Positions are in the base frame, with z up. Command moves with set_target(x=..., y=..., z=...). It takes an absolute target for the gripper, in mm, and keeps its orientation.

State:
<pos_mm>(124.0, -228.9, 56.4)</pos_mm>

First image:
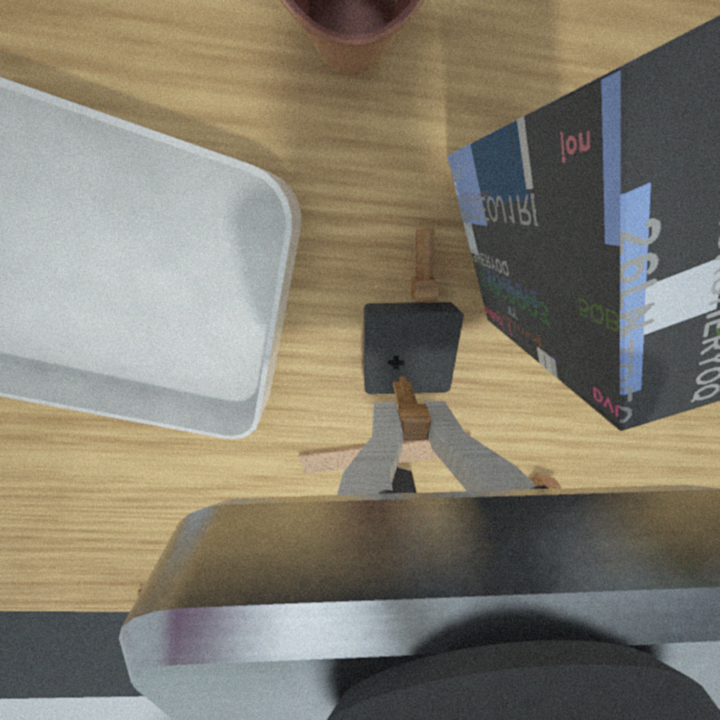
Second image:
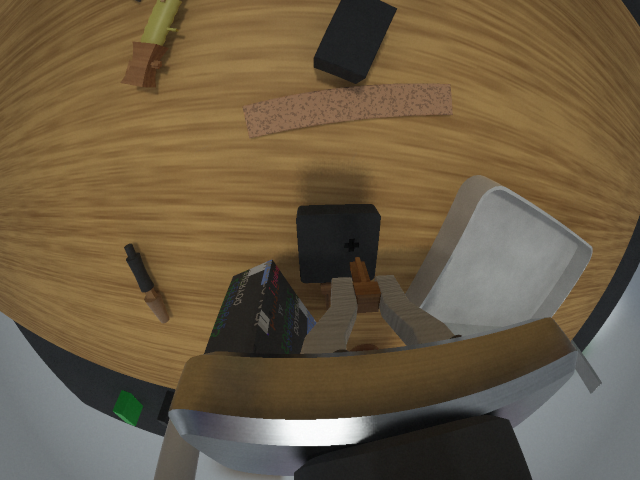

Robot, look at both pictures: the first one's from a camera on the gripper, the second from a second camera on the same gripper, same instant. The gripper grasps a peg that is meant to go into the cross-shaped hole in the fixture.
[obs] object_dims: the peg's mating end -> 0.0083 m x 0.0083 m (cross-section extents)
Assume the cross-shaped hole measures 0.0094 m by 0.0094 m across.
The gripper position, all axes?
(124.0, -228.9, 56.4)
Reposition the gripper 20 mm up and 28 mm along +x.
set_target(x=152.0, y=-228.9, z=76.4)
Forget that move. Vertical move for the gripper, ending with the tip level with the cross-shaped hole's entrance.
set_target(x=124.0, y=-228.9, z=35.8)
